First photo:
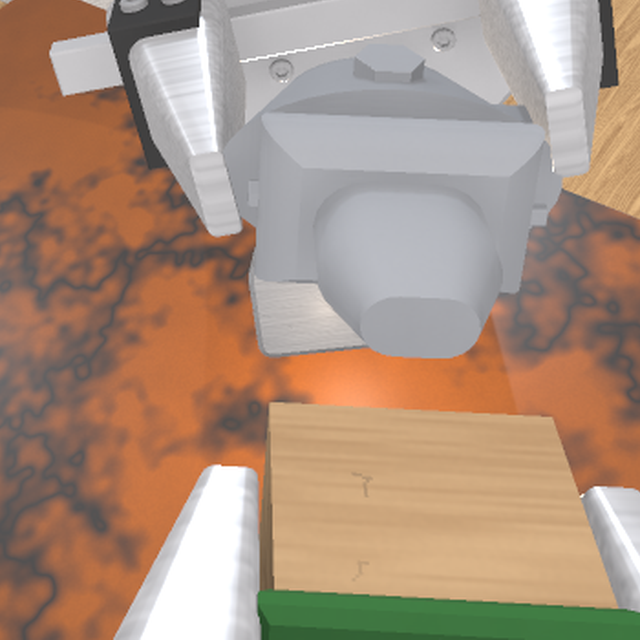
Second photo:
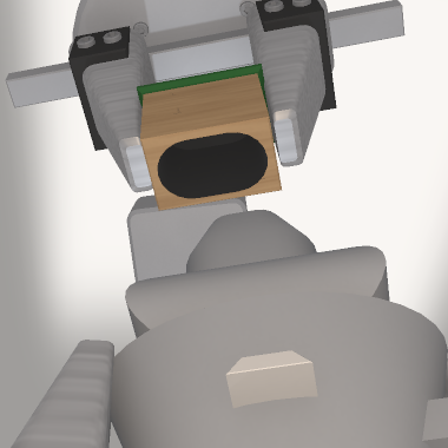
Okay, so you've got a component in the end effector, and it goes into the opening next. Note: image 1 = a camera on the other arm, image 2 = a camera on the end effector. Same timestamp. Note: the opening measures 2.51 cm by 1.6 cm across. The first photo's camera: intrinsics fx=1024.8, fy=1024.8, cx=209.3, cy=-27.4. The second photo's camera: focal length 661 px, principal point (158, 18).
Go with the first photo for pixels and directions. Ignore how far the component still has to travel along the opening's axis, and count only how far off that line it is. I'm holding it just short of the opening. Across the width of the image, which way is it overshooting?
To the right.
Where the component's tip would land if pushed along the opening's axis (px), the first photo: (449, 461)
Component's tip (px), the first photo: (420, 328)

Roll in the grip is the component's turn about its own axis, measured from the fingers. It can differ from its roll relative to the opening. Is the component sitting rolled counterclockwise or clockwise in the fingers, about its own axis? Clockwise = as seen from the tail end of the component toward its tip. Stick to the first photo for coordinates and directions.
Counterclockwise
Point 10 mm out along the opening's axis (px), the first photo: (387, 404)

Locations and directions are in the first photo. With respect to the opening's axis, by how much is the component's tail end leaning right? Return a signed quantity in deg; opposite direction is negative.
+0.3

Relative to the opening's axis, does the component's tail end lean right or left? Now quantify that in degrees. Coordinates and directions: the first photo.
Right, 0.3 degrees
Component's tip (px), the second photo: (245, 231)
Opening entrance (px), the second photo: (212, 166)
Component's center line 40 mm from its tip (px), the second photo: (278, 415)
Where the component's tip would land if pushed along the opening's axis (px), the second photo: (236, 171)

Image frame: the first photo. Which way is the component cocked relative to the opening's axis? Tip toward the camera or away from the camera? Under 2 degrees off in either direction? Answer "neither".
neither

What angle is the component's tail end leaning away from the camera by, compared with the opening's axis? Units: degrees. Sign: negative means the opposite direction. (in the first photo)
+1.2
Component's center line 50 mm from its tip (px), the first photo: (377, 123)
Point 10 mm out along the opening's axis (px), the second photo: (215, 193)
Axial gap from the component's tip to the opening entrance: 20.0 mm
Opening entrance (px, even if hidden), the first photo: (399, 476)

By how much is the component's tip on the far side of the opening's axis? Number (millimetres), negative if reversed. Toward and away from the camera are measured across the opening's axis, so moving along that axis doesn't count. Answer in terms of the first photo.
-1.2

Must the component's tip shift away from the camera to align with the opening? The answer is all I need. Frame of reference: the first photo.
Yes
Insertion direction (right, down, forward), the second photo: [0.01, -0.38, 0.93]

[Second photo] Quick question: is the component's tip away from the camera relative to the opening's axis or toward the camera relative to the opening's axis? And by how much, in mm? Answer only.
Away, 2.2 mm

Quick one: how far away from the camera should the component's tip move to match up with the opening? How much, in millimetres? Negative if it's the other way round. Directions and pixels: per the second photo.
-2.2
